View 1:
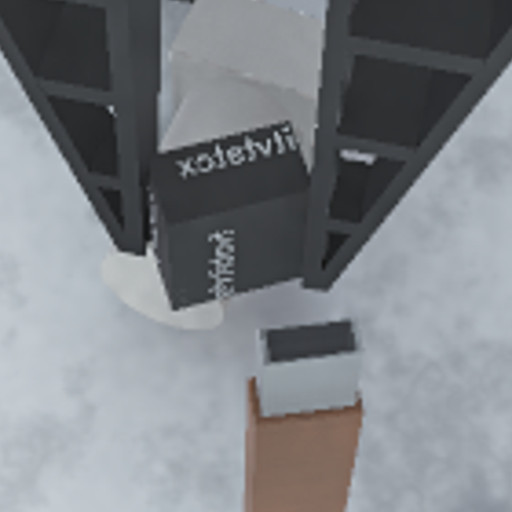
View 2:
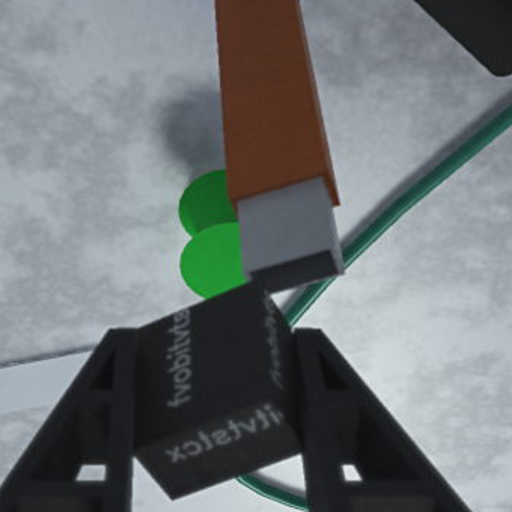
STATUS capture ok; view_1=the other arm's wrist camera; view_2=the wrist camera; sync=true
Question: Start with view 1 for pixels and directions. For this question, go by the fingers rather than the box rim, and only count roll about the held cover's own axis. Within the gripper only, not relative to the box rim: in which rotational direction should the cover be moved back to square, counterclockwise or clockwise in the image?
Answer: Clockwise
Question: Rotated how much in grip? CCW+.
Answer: +29°
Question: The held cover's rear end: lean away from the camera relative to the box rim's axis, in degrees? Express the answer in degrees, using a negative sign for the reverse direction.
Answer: 0
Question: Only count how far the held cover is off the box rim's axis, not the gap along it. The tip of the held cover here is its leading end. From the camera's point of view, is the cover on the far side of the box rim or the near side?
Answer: The far side
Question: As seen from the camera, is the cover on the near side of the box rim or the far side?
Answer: far
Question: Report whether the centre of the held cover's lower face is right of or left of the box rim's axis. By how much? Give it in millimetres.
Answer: Left, 13.8 mm
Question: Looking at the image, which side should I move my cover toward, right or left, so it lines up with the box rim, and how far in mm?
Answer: Right, 13.8 mm
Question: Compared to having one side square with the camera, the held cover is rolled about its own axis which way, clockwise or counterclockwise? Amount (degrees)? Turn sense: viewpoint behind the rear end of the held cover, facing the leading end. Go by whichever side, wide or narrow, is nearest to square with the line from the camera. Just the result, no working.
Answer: Counterclockwise, 17 degrees
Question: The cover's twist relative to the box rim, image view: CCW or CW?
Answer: CCW
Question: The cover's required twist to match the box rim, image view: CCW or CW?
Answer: CW
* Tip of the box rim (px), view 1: x=311, y=340
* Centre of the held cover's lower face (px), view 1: x=228, y=262
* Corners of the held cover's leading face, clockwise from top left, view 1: x=151, y=247, x=283, y=213, x=307, y=277, x=172, y=312
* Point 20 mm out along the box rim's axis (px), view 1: x=317, y=282
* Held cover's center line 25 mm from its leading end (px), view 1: x=229, y=176
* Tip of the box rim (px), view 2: x=294, y=273
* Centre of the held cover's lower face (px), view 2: x=213, y=327
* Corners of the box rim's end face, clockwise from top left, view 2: x=242, y=271, x=335, y=245, x=345, y=274, x=254, y=299
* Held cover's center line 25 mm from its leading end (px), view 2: x=218, y=446
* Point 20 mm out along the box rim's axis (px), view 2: x=305, y=353
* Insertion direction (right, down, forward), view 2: [0.00, -0.60, 0.80]
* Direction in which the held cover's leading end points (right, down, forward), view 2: [0.00, -0.60, 0.80]
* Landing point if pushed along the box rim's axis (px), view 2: x=210, y=262
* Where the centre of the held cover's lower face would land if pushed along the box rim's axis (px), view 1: x=228, y=311
